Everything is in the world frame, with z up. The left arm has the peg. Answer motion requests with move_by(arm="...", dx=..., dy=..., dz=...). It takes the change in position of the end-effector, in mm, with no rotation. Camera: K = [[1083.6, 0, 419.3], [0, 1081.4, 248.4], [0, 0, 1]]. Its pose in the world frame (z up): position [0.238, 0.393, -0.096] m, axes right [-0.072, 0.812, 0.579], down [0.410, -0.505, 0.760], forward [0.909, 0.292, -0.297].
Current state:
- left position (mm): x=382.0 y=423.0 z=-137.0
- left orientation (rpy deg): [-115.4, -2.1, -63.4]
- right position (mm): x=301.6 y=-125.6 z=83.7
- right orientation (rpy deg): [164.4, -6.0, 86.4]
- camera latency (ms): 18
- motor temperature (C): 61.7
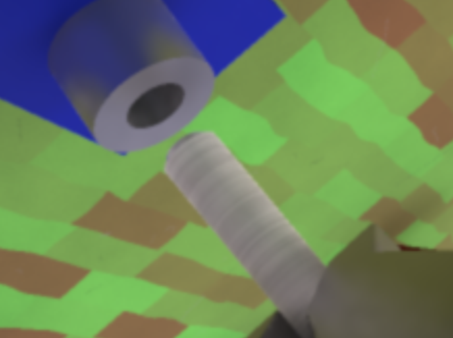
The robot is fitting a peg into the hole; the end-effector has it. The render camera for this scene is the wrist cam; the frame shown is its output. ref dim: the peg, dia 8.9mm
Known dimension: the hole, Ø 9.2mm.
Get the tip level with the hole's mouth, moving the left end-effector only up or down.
move_by(arm="left", dx=0.0, dy=0.0, dz=-6.3)
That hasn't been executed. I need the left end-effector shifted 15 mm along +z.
move_by(arm="left", dx=0.0, dy=0.0, dz=15.0)
